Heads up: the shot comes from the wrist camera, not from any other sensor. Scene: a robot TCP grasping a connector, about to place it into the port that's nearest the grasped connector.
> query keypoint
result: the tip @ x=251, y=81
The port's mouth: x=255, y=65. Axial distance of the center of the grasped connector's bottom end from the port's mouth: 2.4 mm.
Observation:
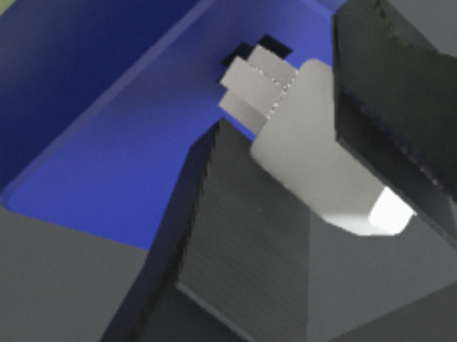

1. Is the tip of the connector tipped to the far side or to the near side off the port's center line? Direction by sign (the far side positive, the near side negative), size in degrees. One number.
13
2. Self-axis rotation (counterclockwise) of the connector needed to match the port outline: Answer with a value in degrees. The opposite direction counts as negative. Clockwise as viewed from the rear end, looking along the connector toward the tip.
0
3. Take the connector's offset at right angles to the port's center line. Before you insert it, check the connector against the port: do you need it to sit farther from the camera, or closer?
Closer
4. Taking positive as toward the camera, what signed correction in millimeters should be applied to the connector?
+1 mm
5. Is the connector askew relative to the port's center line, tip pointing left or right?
left
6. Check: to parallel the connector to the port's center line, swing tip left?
no
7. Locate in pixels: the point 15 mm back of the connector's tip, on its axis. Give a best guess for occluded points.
x=300, y=116
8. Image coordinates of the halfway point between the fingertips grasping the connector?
x=320, y=106
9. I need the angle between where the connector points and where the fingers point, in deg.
34
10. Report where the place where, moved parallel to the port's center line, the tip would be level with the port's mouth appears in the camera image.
x=247, y=72
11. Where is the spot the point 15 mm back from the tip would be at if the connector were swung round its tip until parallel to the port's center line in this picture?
x=278, y=146
